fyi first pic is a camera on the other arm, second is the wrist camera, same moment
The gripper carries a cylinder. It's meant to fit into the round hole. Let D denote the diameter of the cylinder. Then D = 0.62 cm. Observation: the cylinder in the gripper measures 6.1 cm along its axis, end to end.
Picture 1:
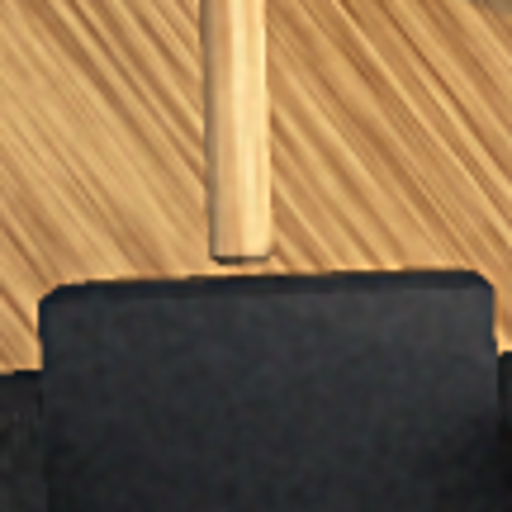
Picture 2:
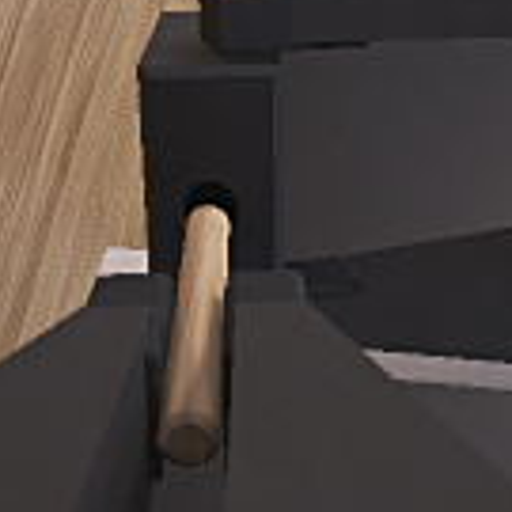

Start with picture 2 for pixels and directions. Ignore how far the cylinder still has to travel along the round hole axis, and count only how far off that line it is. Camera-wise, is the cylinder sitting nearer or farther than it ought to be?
farther

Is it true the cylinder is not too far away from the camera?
No
